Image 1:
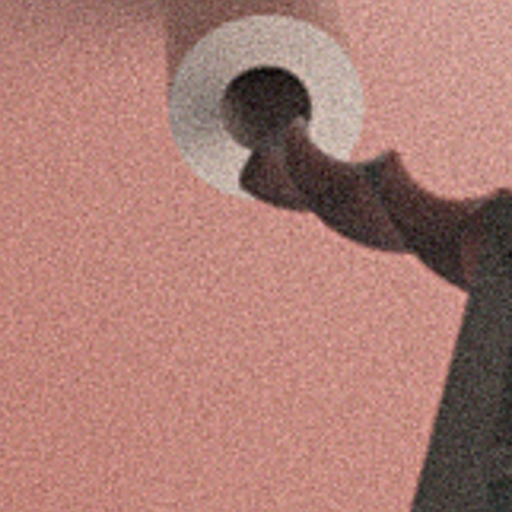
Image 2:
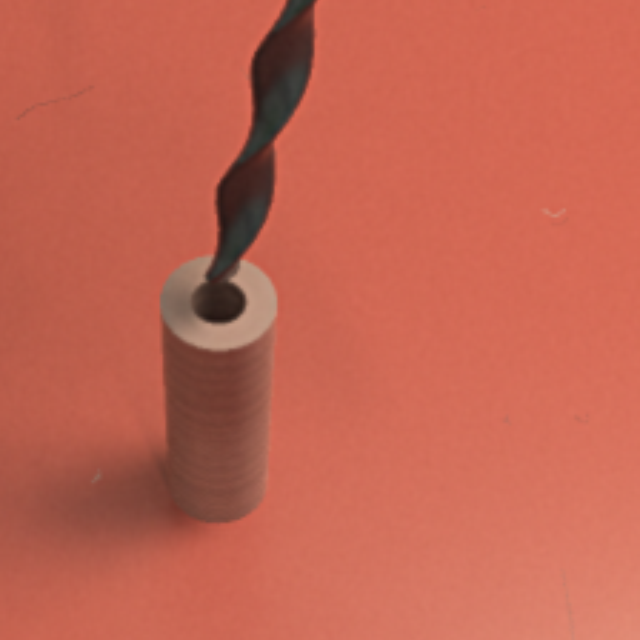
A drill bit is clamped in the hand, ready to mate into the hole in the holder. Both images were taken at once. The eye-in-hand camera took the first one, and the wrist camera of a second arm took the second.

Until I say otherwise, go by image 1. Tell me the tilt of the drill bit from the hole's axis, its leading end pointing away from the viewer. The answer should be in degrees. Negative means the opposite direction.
9.1
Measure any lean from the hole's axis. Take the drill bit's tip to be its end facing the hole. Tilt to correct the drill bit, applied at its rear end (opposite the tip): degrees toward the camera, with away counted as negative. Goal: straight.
-9.1°
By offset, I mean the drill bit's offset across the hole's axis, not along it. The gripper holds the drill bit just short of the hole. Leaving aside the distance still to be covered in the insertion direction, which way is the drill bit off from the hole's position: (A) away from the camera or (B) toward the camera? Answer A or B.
A
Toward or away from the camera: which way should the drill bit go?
Toward the camera
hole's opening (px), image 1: (266,109)
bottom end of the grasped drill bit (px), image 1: (273,156)
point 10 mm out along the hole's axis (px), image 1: (273,155)
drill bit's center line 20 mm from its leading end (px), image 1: (382,198)
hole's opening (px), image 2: (218,301)
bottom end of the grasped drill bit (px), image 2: (222,271)
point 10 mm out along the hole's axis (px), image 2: (218,249)
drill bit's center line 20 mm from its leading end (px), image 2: (264,126)
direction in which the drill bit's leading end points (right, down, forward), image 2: [-0.27, 0.66, 0.70]
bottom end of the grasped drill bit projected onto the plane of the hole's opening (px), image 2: (222,308)
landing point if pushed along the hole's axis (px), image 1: (267,122)
